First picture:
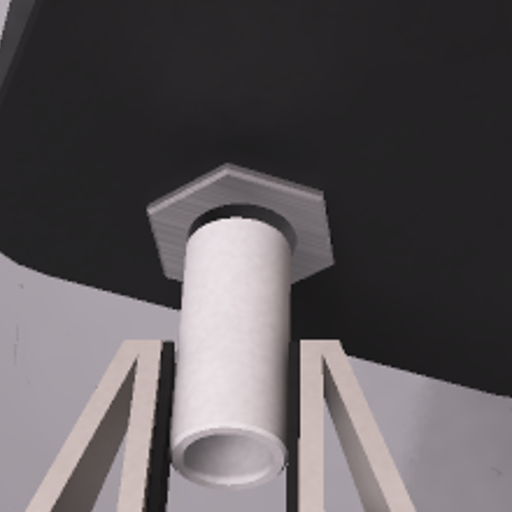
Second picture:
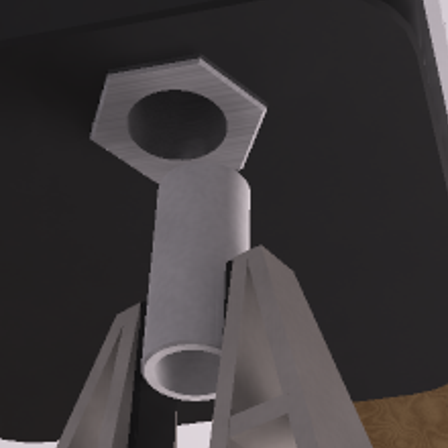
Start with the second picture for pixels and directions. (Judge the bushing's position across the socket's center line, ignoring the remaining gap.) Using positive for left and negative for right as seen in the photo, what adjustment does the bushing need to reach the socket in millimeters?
+3.7 mm
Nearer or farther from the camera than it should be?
farther
